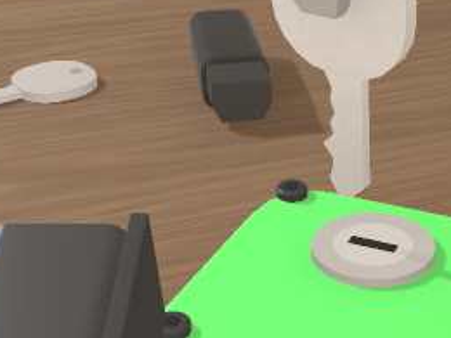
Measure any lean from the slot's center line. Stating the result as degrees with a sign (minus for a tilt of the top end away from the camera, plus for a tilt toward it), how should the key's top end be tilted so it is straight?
-5°
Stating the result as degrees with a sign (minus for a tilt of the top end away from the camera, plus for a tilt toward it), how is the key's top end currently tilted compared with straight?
+5°
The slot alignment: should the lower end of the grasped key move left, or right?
right
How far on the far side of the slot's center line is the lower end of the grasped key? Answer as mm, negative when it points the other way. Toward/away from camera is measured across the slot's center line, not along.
+2.4
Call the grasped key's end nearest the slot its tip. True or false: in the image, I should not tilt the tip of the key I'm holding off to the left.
False
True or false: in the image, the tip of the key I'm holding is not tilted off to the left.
True
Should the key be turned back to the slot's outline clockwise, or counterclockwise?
counterclockwise
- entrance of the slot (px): (373, 244)
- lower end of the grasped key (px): (347, 193)
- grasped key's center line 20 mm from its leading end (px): (344, 92)
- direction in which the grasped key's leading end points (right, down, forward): [0.03, 0.79, 0.61]
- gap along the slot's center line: 8.8 mm
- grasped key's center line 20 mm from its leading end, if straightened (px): (349, 86)
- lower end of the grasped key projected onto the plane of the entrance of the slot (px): (346, 236)
